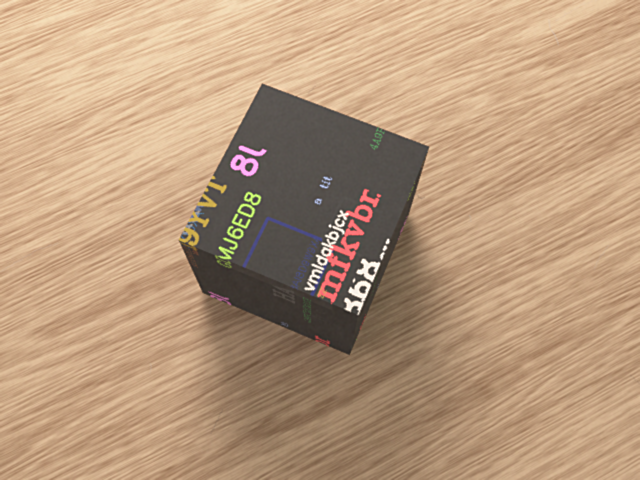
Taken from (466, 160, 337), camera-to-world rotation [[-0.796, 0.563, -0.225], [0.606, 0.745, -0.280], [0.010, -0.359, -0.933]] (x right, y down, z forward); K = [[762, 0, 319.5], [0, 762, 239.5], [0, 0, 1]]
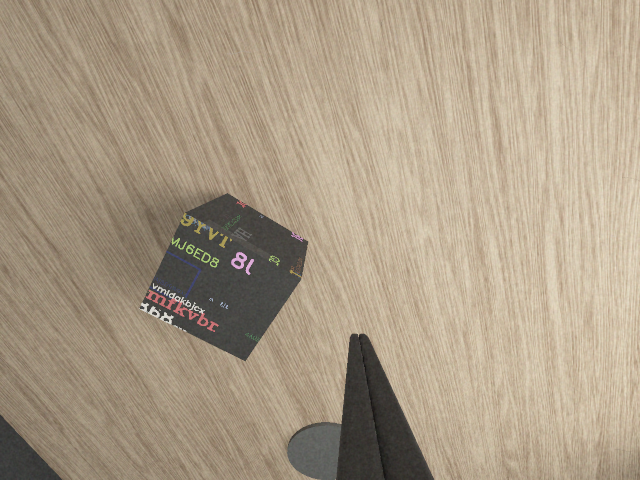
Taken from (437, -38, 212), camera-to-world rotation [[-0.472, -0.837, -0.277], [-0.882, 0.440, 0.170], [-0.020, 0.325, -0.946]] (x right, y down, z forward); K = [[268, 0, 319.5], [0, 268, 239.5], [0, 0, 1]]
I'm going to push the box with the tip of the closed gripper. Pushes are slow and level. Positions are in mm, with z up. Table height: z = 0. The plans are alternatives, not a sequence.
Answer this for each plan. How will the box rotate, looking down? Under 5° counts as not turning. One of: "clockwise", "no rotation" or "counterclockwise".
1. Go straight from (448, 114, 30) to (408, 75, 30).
no rotation
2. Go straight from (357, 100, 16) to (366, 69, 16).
counterclockwise
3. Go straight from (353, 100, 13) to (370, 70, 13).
counterclockwise
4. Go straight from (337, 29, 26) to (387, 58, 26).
no rotation
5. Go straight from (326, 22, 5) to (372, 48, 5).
no rotation
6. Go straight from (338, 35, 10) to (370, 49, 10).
no rotation
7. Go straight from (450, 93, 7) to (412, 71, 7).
no rotation
